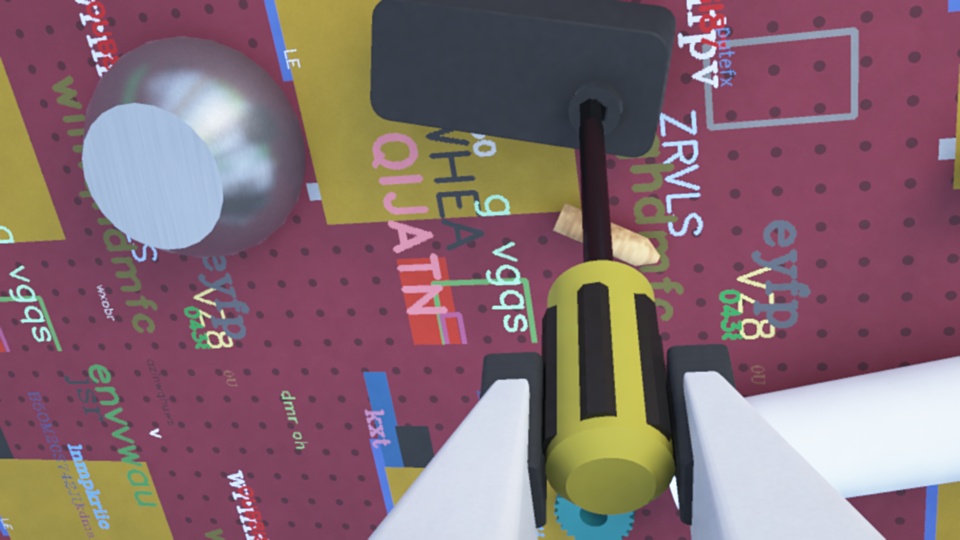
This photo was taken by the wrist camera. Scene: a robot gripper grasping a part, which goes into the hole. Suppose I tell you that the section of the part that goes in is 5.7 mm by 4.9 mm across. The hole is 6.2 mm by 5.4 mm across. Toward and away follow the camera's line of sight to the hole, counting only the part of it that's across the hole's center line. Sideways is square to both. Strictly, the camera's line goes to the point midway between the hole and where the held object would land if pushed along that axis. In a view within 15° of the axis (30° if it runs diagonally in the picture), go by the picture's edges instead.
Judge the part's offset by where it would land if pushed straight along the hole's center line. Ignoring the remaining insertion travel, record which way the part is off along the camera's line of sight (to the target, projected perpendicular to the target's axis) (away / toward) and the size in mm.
Toward, 2.1 mm

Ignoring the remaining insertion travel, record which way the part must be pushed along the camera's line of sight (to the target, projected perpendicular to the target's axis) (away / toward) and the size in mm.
Away, 2.1 mm

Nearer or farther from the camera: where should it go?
farther

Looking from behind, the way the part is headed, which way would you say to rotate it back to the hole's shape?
Clockwise.

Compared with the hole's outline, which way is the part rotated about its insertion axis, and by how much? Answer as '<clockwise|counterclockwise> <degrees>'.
counterclockwise 9

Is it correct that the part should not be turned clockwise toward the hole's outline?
No

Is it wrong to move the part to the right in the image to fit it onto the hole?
No

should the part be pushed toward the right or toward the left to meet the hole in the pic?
toward the right

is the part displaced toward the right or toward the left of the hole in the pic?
toward the left

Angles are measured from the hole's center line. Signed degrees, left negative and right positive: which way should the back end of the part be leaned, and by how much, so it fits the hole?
-14°

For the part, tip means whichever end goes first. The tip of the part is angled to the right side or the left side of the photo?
It is angled to the left side.

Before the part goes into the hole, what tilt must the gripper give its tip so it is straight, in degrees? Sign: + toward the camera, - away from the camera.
-8°

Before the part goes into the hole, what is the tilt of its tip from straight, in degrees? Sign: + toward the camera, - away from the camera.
+8°
